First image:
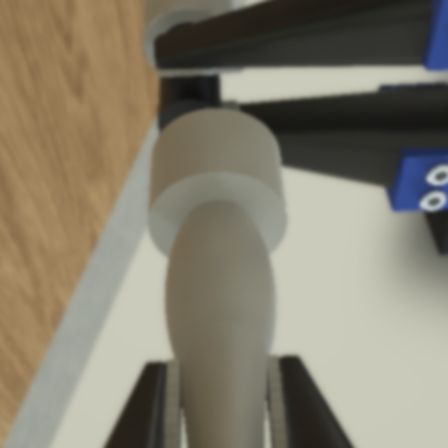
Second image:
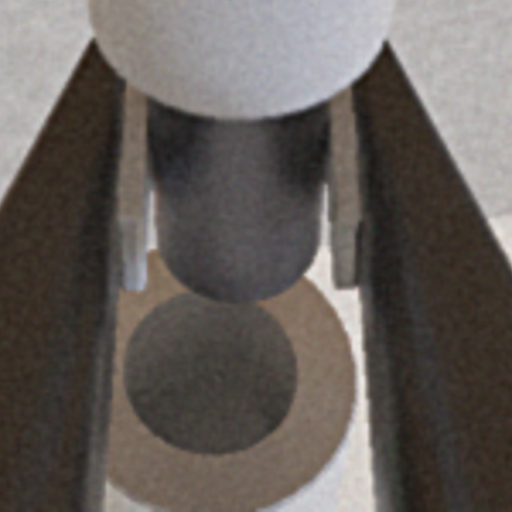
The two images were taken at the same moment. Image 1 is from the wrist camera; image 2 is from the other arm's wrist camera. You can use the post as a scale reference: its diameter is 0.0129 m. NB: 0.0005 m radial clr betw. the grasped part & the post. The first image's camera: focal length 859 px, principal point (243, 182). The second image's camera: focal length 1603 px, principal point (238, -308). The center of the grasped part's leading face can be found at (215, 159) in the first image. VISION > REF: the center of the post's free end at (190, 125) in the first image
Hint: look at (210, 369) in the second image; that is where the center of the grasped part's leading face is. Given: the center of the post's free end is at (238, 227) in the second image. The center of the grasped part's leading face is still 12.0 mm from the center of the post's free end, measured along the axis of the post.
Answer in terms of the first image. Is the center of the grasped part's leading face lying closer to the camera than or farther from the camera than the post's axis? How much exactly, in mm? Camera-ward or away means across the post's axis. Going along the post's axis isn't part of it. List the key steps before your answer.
The first image: leading end at (215, 159), post at (190, 125)
The second image: leading end at (210, 369), post at (238, 227)
Let g be the gap along the axis, d the offset away from the first image's camera, and s the offset to the right in the first image
s ≈ 4.6 mm
In the first image it looks 6.3 mm out along the axis: 0.66 g + 0.75 d - 0.02 s = 6.3
In the second image it looks -2.1 mm across the axis (right is positive): 1.0 d - 0.02 s = -2.1
Solving: g = 12.0 mm, d = -2.0 mm
So: Closer, 2.0 mm
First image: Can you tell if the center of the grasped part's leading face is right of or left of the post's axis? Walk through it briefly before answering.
Leading end at (215, 159), post at (190, 125)
Gap along the axis ≈ 12.0 mm
Pushed straight on, it lands at (213, 116)
Its miss has a component of 23.8 px right
Scale that way ≈ 5.13 px/mm
Offset = 23.8 / 5.13 = 4.6 mm
So: Right
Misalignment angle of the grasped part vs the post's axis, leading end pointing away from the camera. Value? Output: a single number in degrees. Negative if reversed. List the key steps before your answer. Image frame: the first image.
If it were straight, the grasped part would be seen about 44° from end-on
It's seen about 40° from end-on
Its tail end leans 44 - 40 = 4° closer to the camera, so its leading end points farther from the camera
So: 4
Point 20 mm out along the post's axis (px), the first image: (191, 198)
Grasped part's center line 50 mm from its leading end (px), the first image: (223, 386)
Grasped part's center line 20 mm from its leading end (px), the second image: (196, 493)
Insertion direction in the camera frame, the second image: [0.00, -0.80, -0.60]
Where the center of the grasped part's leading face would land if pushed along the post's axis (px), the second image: (209, 281)
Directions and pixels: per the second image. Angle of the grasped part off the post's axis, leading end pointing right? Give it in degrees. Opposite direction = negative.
4
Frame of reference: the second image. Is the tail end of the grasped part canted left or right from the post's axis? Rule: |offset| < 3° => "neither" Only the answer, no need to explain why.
Left
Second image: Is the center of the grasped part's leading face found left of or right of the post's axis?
Left
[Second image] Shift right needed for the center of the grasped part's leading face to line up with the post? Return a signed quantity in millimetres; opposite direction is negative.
2.2
